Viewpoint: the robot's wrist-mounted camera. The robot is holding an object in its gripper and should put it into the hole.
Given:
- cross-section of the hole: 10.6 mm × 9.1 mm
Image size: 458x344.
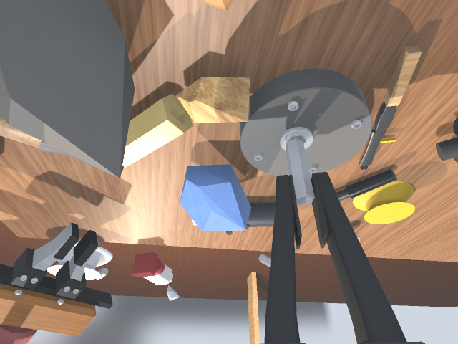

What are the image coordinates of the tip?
(293, 144)
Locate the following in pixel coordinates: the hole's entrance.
(296, 141)
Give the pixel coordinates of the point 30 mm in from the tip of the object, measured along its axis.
(302, 191)
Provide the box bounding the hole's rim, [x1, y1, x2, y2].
[287, 135, 306, 147]
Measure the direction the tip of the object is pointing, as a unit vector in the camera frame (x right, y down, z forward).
[0.00, -0.81, 0.59]
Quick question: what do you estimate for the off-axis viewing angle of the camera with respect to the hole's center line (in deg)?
49.0°
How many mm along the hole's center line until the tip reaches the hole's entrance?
2.2 mm
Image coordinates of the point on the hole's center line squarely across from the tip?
(297, 144)
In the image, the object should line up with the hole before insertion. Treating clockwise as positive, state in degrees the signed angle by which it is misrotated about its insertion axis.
-18.4°
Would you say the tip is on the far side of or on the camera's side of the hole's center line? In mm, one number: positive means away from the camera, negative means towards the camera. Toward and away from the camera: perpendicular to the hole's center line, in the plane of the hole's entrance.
-1.2
